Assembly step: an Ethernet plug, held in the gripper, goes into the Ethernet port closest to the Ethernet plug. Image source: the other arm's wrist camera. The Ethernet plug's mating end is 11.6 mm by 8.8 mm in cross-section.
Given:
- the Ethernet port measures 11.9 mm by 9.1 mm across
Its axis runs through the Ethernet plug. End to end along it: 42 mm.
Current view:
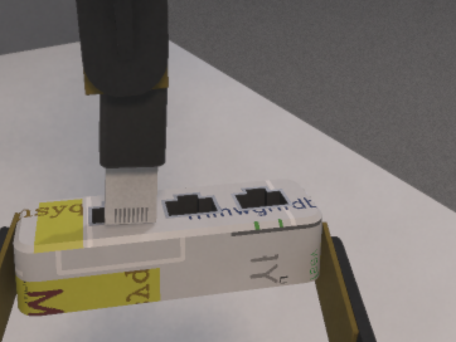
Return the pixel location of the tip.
x=129, y=217

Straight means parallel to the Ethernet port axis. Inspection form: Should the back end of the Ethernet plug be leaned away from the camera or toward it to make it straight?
The back end should be leaned 2° toward the camera.

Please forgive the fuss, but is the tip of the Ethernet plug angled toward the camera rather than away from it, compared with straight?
Yes

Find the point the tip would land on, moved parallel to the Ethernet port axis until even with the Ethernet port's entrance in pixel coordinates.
x=130, y=219

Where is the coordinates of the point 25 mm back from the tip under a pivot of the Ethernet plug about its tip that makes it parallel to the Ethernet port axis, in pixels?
x=127, y=115

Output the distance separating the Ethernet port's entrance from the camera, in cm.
14.8 cm

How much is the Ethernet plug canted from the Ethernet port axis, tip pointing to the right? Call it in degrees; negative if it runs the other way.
-2

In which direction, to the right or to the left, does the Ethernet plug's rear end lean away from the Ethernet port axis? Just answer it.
Right

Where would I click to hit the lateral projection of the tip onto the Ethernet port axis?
x=117, y=211

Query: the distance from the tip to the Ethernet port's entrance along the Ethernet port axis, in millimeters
0.5 mm

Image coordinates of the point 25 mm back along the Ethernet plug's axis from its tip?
x=132, y=113

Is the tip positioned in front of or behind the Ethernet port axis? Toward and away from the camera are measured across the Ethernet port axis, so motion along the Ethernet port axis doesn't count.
In front

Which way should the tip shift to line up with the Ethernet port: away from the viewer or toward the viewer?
Away

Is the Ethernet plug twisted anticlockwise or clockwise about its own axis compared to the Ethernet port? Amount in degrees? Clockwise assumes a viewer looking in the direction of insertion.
Clockwise, 1°

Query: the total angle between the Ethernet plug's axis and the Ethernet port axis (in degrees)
3°
